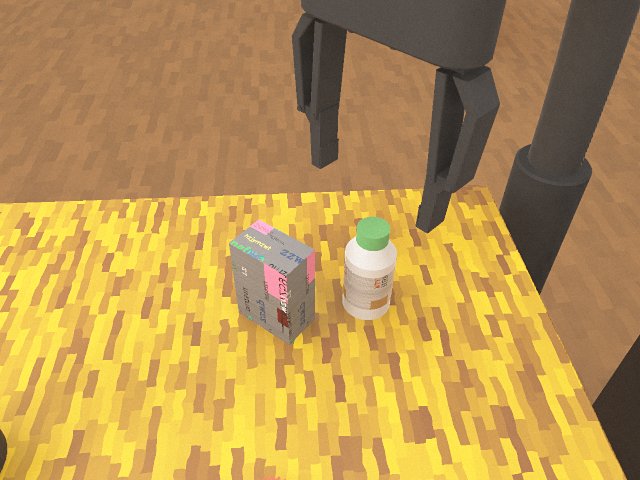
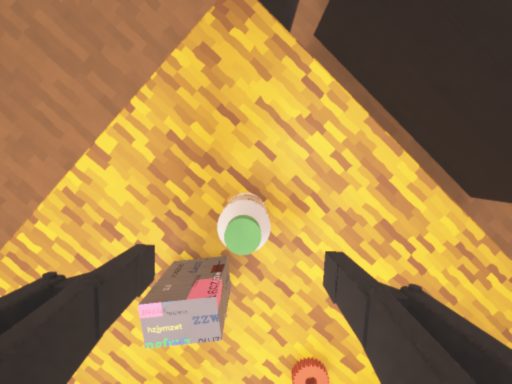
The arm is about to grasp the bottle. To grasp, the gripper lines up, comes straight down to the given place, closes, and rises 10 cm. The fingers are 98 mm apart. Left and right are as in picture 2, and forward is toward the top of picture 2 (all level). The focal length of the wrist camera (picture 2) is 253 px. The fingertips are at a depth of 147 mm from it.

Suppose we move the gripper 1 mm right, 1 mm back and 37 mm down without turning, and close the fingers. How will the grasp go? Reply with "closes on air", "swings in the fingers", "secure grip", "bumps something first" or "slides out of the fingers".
closes on air

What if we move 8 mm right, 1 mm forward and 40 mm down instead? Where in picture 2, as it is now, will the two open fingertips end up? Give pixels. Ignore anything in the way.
(186, 240) and (318, 244)

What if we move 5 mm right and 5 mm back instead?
(164, 271) and (332, 276)

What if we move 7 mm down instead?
(159, 257) and (319, 263)

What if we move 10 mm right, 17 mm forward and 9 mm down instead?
(175, 229) and (335, 235)

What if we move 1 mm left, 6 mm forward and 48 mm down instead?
(178, 230) and (305, 234)

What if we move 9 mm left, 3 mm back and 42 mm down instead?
(164, 245) and (295, 250)

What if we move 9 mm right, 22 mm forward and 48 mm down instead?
(189, 209) and (318, 214)

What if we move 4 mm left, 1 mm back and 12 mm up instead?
(138, 272) and (321, 278)
